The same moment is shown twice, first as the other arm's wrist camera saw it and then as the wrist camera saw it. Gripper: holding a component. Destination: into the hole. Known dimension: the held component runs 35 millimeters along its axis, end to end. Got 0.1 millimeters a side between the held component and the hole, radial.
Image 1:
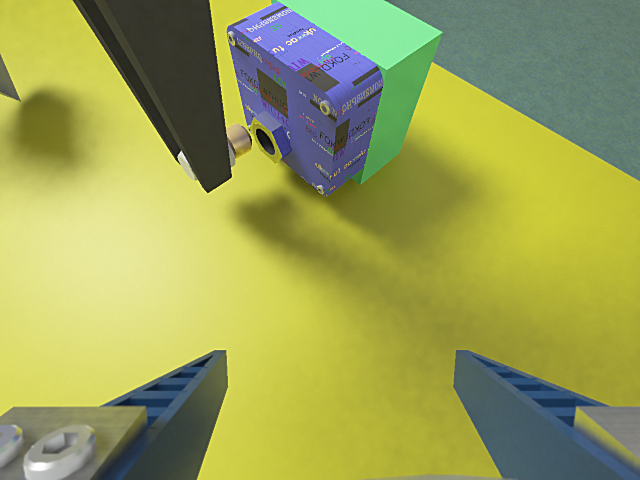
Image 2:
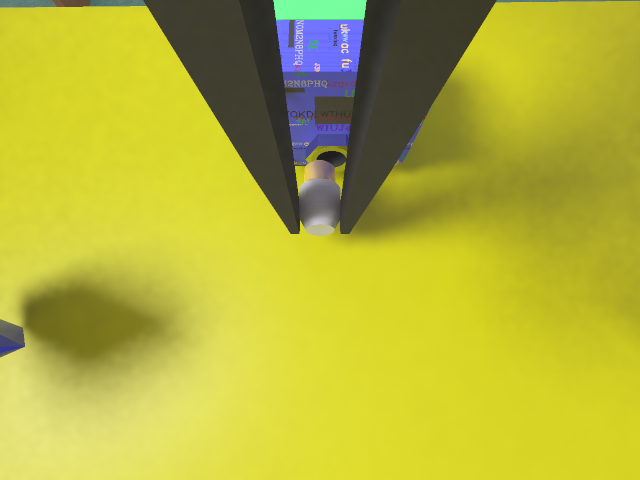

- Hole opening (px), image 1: (265, 141)
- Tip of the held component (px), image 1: (245, 135)
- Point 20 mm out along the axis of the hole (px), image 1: (235, 161)
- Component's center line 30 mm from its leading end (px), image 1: (195, 163)
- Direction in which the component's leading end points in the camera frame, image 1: [0.71, -0.57, 0.40]
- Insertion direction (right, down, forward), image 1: [0.72, -0.61, 0.32]
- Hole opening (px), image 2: (331, 159)
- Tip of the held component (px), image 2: (319, 166)
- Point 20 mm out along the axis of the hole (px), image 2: (331, 194)
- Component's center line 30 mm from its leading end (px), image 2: (320, 220)
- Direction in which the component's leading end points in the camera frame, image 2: [-0.01, -0.92, 0.38]
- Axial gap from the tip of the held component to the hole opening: 7 mm
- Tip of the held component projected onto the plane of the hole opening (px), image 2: (319, 154)
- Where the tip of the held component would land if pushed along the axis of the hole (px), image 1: (256, 128)
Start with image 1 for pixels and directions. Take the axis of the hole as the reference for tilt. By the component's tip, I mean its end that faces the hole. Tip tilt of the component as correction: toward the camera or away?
As correction, the tip should be tilted 4.0° toward the camera.
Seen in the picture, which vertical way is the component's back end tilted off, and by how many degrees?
Up, 2.9°
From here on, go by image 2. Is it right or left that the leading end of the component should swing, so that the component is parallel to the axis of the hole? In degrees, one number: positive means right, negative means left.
+0.6
